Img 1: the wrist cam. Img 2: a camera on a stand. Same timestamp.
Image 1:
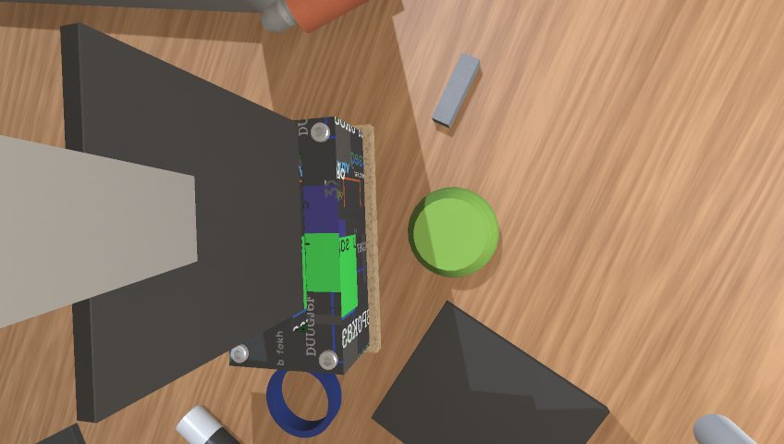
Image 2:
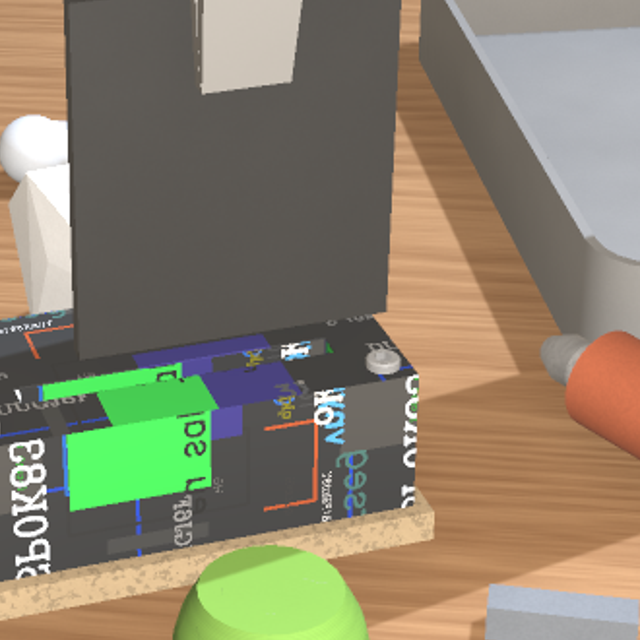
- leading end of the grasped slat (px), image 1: x=295, y=216
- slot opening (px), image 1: x=297, y=243
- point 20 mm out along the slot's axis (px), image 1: x=267, y=249
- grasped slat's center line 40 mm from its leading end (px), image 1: x=218, y=219
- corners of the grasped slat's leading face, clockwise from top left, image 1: x=286, y=123, x=297, y=122, x=304, y=309, x=293, y=309
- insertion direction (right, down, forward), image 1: [0.25, -0.03, 0.97]
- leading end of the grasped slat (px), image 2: x=232, y=331
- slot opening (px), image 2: x=176, y=369
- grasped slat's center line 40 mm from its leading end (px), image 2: x=233, y=149
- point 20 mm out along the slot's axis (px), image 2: x=174, y=283
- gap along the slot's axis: 10 mm
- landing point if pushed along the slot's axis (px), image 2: x=232, y=374
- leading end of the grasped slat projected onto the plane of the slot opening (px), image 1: x=308, y=215
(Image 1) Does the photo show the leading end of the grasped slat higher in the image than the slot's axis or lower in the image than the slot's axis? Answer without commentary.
higher
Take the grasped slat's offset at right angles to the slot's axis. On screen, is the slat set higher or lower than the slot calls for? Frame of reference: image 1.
higher
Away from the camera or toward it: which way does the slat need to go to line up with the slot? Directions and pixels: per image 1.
away
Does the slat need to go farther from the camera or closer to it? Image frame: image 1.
Farther from the camera, by 6 mm.
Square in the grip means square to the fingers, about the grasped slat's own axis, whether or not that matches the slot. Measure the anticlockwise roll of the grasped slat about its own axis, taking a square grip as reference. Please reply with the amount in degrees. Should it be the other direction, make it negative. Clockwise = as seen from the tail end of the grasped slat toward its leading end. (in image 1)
0.9
